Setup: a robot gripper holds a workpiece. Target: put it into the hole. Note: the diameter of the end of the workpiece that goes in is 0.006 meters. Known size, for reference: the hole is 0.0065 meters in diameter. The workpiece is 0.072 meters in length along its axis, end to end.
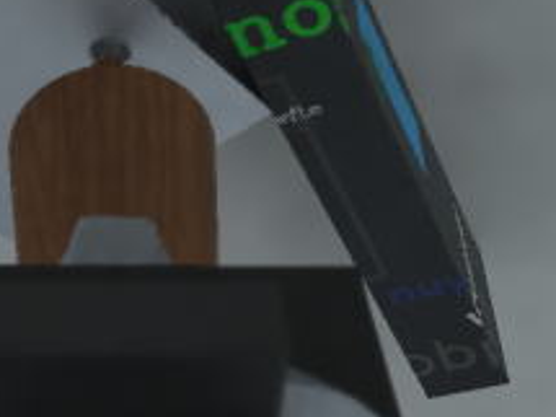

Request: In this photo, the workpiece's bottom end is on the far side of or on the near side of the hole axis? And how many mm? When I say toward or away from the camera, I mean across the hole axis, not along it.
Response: 0.0 mm
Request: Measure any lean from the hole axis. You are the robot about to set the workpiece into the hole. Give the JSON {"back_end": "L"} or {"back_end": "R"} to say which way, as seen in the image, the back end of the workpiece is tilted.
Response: {"back_end": "R"}
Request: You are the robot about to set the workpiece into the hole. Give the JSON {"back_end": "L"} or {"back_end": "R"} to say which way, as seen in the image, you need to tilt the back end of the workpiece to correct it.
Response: {"back_end": "L"}
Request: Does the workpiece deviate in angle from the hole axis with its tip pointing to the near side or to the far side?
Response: far side
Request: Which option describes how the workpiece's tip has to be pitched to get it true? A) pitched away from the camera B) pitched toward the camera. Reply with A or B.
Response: B
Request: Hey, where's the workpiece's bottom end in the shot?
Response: (107,70)
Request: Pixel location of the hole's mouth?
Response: (109,54)
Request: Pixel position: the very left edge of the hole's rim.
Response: (90,52)
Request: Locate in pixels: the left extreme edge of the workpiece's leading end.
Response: (90,68)
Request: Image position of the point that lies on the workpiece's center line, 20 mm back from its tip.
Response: (111,138)
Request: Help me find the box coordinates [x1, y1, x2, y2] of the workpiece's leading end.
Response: [90, 55, 124, 84]
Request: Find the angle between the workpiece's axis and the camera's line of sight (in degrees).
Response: 31
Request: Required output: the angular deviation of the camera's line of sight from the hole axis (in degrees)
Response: 40
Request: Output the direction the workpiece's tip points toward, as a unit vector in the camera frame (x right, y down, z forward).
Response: [-0.03, -0.51, 0.86]
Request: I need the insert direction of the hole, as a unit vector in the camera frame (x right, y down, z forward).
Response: [0.09, -0.65, 0.76]
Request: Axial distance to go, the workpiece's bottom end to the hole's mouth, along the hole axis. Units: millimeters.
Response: 4.2 mm
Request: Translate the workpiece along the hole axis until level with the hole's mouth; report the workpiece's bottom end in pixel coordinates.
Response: (109,54)
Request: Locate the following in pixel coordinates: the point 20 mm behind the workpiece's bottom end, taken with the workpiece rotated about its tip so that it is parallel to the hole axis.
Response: (96,154)
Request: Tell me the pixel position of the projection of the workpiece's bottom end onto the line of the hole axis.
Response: (107,70)
